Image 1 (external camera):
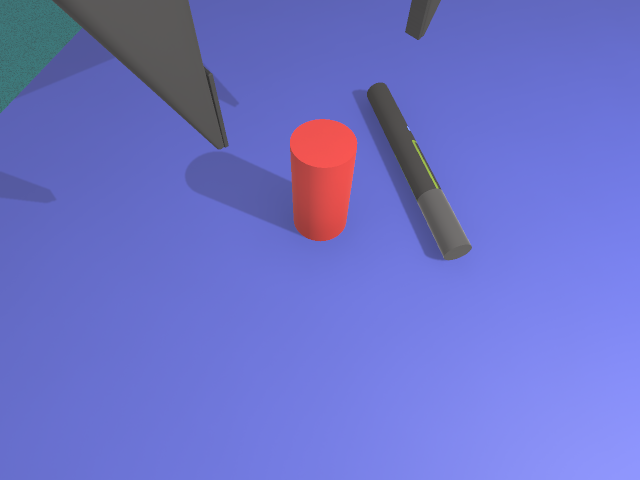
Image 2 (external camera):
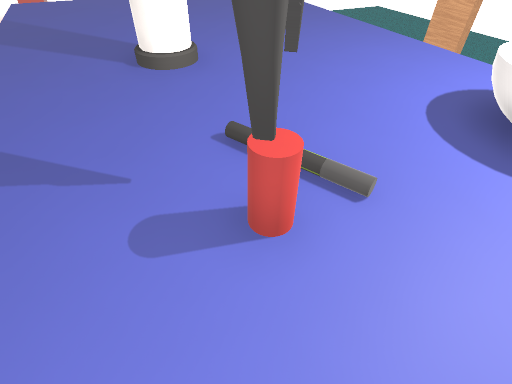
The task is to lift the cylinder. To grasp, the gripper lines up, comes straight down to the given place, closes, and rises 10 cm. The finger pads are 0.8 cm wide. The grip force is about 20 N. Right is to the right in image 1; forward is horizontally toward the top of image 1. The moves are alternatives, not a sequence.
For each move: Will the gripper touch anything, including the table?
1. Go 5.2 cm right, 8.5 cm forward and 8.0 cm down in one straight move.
Yes.
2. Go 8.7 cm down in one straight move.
No.
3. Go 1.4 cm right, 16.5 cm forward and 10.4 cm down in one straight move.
Yes.
